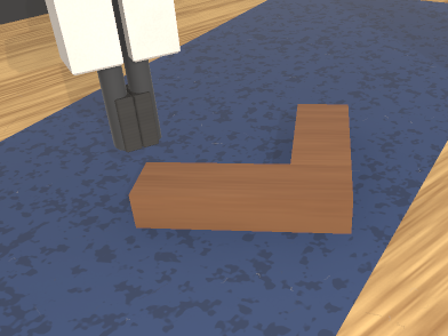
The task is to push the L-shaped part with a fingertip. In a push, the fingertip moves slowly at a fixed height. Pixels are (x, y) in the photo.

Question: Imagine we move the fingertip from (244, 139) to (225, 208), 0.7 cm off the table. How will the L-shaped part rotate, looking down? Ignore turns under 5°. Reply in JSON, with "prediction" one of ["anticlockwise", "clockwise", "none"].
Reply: {"prediction": "anticlockwise"}
